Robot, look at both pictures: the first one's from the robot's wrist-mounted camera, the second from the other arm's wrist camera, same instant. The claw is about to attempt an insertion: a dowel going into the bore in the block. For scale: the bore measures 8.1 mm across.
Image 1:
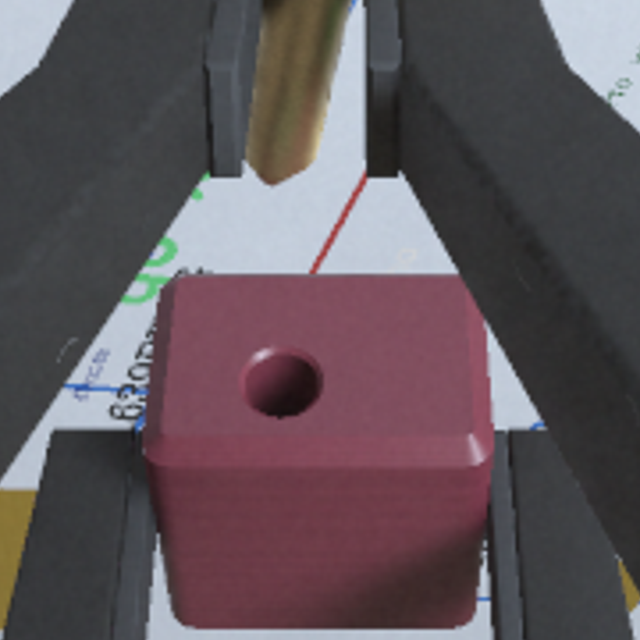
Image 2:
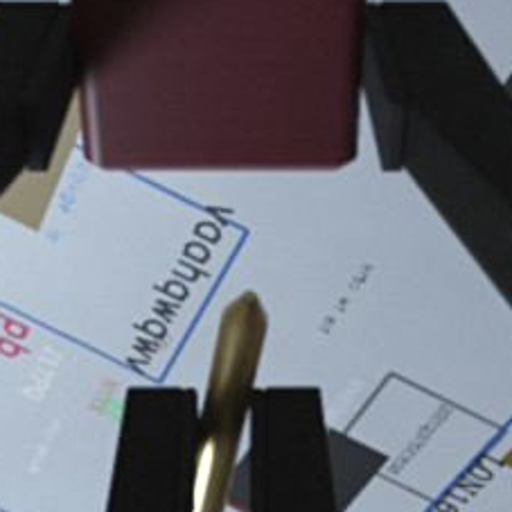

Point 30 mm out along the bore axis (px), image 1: [270, 201]
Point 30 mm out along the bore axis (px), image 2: [249, 310]
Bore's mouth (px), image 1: [281, 381]
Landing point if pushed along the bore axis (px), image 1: [281, 355]
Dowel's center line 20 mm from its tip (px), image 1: [301, 27]

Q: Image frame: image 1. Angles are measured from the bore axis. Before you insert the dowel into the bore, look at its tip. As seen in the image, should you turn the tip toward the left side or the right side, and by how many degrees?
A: The right side, 10 degrees
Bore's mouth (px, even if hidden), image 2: [250, 145]
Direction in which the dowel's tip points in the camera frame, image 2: [0.17, -0.88, -0.44]
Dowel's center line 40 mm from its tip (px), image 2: [211, 470]
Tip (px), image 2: [250, 295]
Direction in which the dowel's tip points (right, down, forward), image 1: [-0.16, 0.73, 0.66]

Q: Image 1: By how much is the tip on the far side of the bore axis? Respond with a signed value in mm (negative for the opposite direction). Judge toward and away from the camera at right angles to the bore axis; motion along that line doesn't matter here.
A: +3.3

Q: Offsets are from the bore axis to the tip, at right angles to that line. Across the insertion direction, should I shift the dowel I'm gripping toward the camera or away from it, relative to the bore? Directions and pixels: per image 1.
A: I should shift it toward the camera.
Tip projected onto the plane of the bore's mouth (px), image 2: [250, 133]
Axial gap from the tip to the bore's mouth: 29.7 mm
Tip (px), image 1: [271, 176]
